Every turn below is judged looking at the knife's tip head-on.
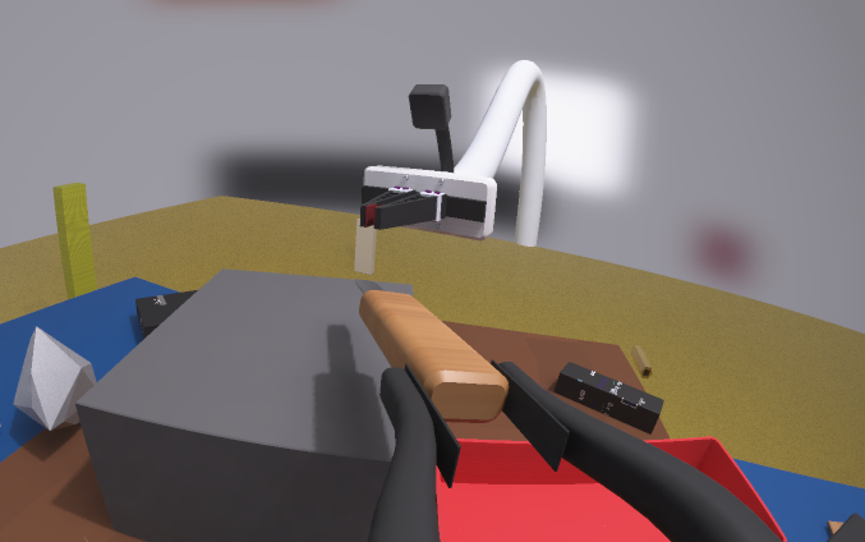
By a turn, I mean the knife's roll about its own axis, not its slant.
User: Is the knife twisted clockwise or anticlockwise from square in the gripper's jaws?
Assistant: Anticlockwise
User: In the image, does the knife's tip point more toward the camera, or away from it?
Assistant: Away
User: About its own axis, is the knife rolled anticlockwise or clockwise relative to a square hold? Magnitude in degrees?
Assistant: Anticlockwise, 7.2°
